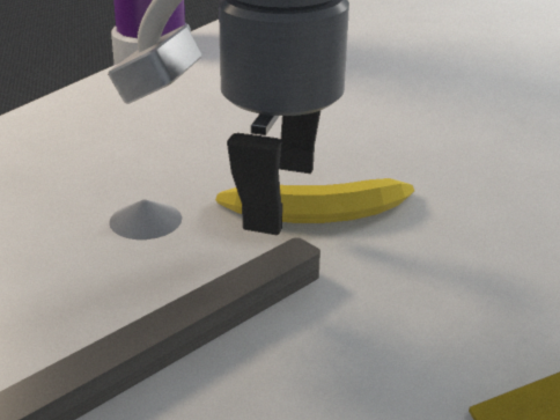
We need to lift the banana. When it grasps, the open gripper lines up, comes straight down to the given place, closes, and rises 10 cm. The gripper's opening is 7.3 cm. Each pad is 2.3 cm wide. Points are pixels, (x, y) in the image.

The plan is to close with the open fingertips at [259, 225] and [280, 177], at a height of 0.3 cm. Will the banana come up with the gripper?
Yes.
